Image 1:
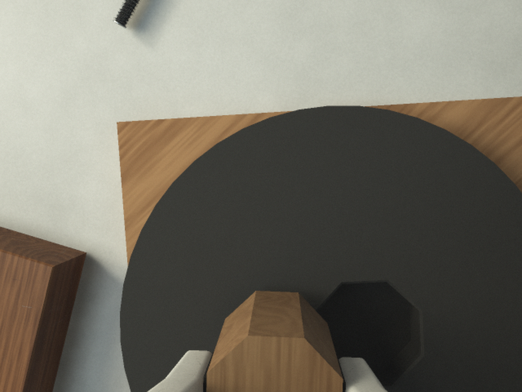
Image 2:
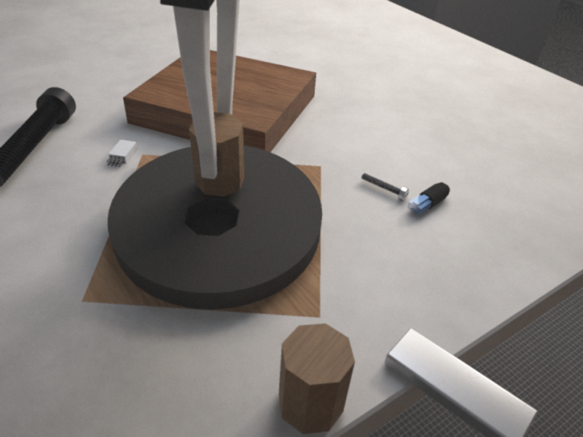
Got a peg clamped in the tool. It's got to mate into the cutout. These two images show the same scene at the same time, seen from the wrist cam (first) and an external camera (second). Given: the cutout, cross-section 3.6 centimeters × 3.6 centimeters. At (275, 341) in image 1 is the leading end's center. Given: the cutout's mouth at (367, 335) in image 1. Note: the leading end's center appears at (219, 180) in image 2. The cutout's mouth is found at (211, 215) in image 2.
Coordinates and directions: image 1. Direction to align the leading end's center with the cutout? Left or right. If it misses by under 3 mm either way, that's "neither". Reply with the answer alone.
Right
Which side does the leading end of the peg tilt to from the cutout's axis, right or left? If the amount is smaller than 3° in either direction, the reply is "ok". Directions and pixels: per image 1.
ok
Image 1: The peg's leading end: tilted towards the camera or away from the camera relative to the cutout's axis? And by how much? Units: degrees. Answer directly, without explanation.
0°
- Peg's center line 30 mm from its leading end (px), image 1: (274, 376)
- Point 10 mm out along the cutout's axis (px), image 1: (371, 345)
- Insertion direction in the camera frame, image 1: [0.03, -0.07, 1.00]
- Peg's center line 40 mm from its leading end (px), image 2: (216, 135)
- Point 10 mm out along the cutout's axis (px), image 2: (210, 205)
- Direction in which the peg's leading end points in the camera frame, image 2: [-0.04, 0.71, 0.71]
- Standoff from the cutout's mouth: 7 mm
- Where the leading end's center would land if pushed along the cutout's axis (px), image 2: (220, 186)
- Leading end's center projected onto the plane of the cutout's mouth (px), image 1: (275, 335)
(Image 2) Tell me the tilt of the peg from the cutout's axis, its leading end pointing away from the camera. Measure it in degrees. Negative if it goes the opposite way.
0
